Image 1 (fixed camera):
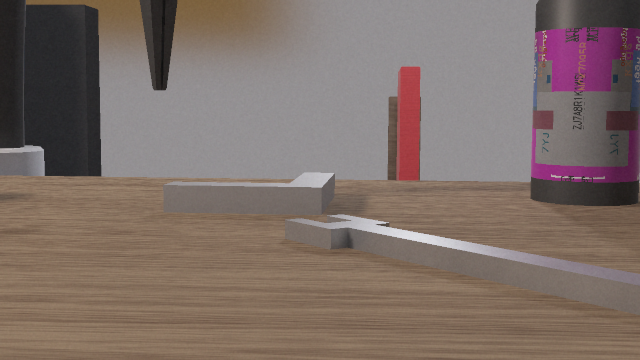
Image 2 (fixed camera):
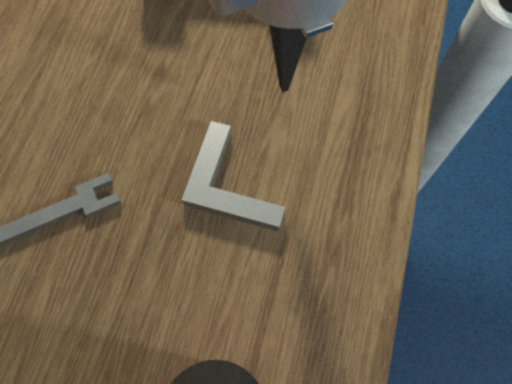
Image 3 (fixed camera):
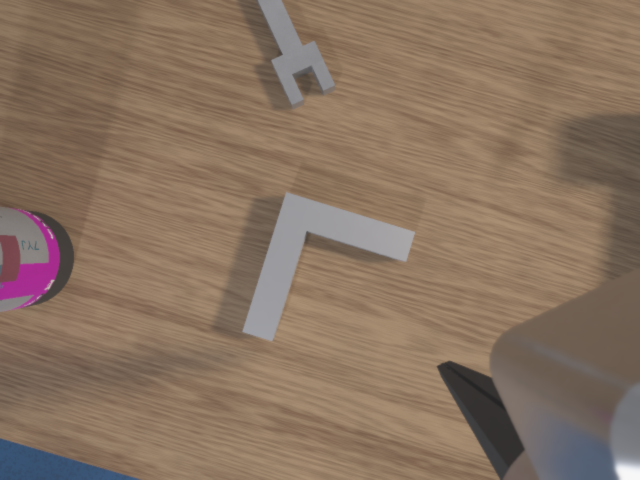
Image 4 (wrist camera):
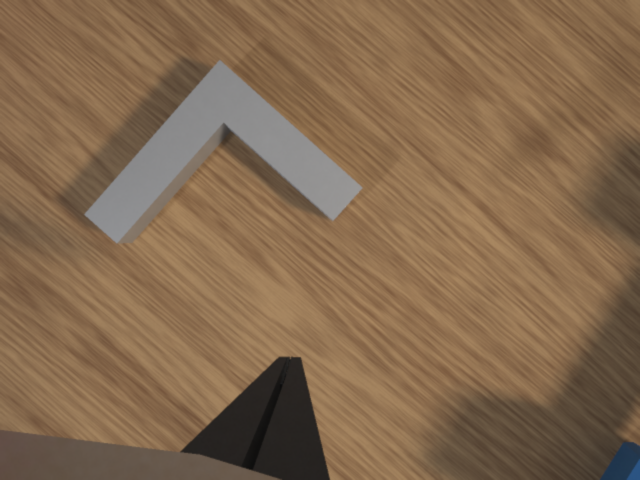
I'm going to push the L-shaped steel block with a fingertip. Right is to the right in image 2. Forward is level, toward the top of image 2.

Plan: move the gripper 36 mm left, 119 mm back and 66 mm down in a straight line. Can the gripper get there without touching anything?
No.
